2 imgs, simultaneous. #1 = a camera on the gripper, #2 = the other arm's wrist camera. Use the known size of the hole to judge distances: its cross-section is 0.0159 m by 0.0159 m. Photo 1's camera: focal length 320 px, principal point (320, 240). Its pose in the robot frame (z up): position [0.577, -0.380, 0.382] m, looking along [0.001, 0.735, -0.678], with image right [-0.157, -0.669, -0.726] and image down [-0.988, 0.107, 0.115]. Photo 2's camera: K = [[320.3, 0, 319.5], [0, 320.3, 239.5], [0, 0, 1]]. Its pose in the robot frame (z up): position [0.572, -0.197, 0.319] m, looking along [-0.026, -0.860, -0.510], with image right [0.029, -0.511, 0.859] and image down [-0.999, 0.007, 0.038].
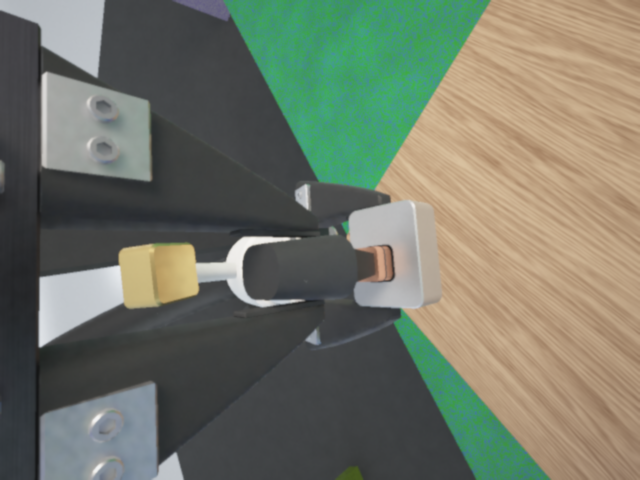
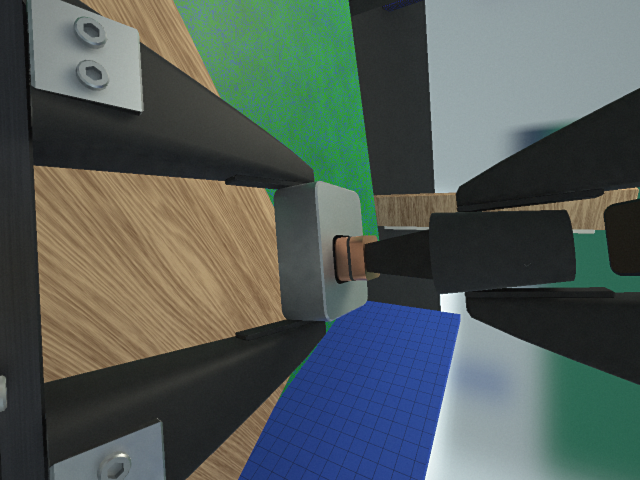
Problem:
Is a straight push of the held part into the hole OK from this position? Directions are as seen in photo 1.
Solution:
Yes. It's lined up and straight, so push it straight in.
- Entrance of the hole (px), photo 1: (378, 263)
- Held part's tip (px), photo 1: (378, 263)
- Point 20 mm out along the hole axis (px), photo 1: (347, 265)
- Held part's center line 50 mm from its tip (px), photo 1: (285, 270)
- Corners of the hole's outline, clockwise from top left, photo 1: (362, 247), (392, 243), (396, 282), (365, 282)
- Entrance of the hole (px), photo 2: (344, 258)
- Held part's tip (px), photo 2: (344, 258)
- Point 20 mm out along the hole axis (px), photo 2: (403, 255)
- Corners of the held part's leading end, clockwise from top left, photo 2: (334, 239), (350, 238), (353, 276), (337, 280)
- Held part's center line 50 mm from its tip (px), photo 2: (518, 247)
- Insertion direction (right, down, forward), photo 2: [-0.87, 0.08, 0.49]
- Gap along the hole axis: 0.2 mm
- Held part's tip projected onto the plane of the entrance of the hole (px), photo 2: (344, 258)
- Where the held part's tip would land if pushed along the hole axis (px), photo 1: (378, 263)
